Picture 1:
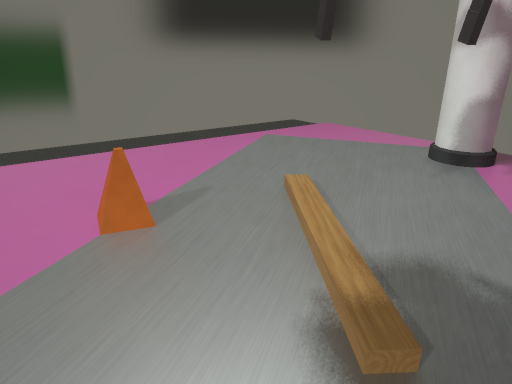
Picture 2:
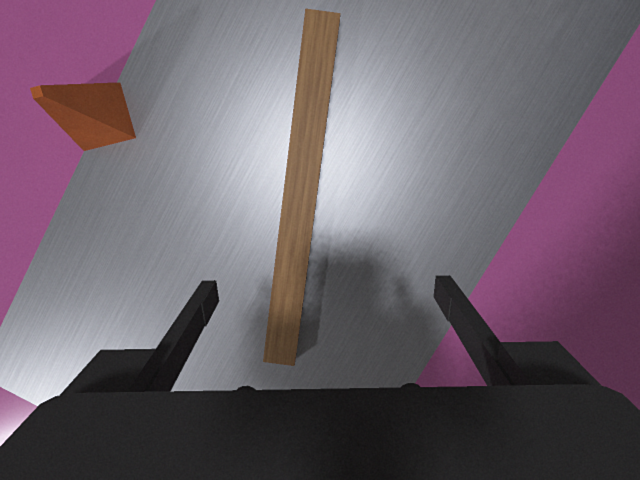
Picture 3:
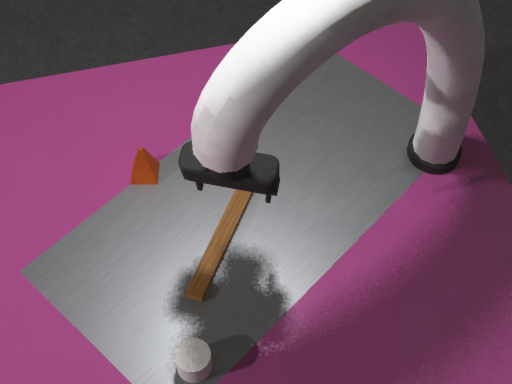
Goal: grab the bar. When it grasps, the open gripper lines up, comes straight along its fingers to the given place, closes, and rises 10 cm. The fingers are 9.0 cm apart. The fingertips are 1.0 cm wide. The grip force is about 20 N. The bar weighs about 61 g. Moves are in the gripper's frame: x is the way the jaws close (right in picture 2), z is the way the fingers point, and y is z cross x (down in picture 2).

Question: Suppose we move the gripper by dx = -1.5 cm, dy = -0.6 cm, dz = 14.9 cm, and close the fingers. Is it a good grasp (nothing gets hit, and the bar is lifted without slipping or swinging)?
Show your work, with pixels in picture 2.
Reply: Open fingertips: (249, 193) and (361, 190)
Their height above the table: 0.9 cm
Way in: clear.
The fingers overlap it by 0.6 cm from their tips.
Width at the pads: 2.8 cm
Once gripped, the pads press on it about 10° from head-on.
Weight: about 61 g
Center of mass: (300, 197)
The pads can hold that.
Answer: Yes.

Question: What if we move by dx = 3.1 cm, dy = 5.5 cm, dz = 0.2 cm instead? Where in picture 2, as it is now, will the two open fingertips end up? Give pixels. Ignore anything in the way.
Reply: (298, 388) and (487, 385)

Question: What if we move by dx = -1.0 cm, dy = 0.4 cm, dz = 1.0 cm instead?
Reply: (204, 288) and (405, 284)
